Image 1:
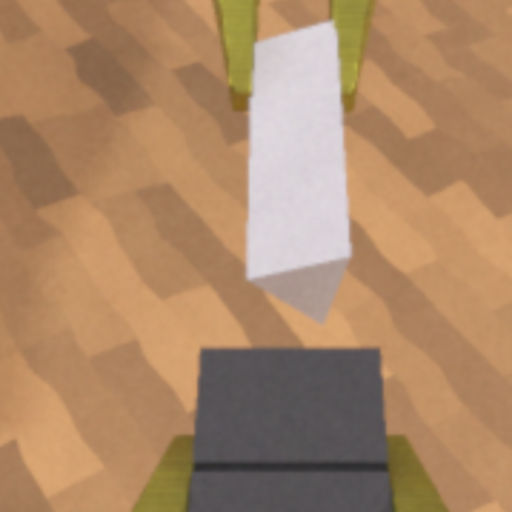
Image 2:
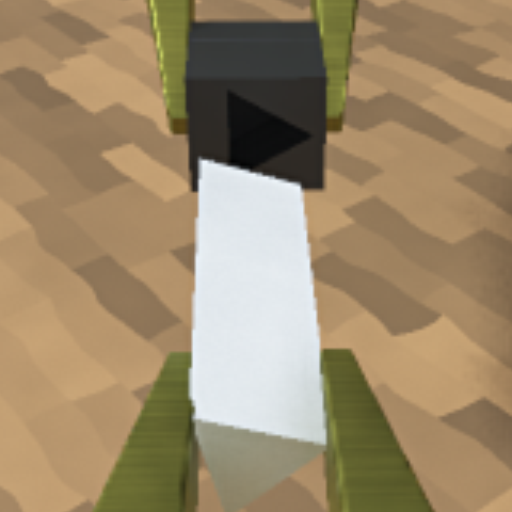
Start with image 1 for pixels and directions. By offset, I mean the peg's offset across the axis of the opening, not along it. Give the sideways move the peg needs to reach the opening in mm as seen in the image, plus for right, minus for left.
-3.2 mm
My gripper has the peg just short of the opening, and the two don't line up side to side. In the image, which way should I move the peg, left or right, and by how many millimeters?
Left, 3.2 mm
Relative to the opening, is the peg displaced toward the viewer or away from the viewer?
Away from the viewer
